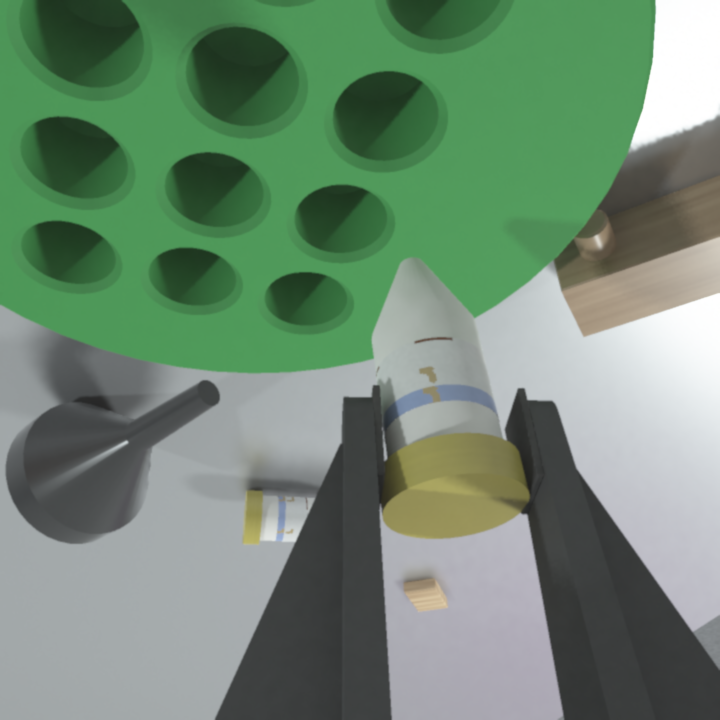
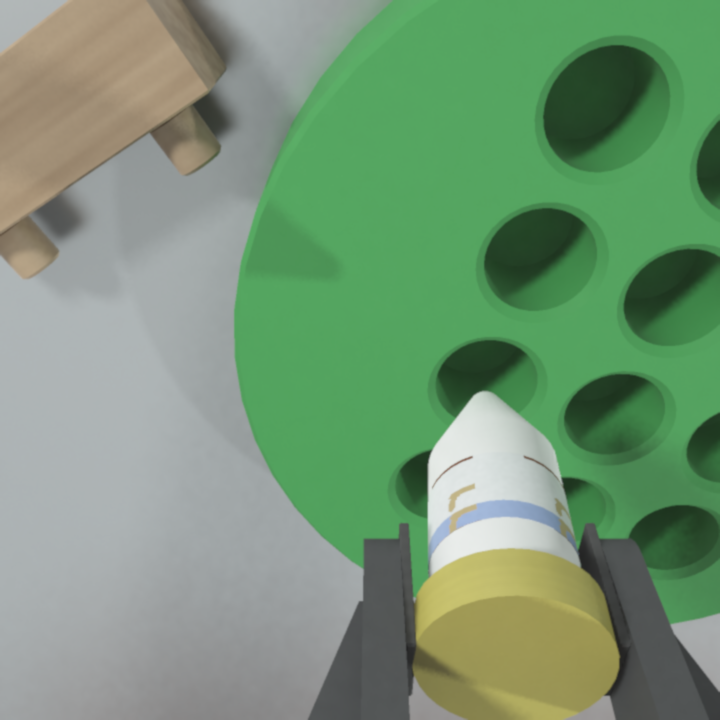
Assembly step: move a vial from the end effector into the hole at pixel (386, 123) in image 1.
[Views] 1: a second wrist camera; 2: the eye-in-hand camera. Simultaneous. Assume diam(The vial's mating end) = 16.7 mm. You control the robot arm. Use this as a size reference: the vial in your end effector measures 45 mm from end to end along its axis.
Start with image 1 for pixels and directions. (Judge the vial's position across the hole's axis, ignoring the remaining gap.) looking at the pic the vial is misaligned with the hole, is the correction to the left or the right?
to the left
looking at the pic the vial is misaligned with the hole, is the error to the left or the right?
to the right
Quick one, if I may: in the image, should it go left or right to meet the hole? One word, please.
left
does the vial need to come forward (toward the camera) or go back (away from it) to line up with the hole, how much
forward, 12.8 mm
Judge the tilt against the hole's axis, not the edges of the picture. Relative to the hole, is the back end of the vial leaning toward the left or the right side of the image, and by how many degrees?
Toward the right side, 3 degrees
